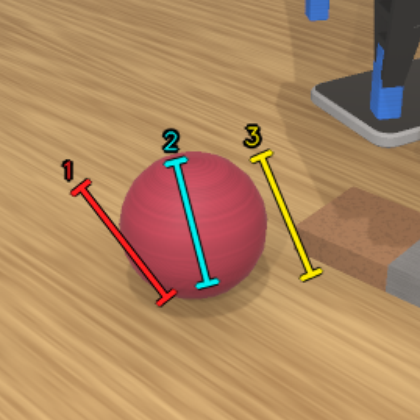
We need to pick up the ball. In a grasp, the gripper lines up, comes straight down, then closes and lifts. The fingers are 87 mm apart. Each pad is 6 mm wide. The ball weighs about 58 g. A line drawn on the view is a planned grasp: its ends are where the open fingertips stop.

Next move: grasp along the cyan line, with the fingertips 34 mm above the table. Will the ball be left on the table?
No.
